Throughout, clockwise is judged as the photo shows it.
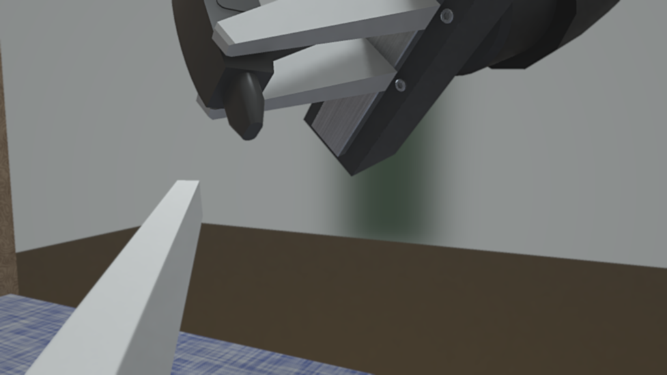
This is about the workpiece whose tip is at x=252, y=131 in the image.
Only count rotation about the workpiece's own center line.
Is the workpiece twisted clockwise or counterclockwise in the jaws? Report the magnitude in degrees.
6 degrees clockwise
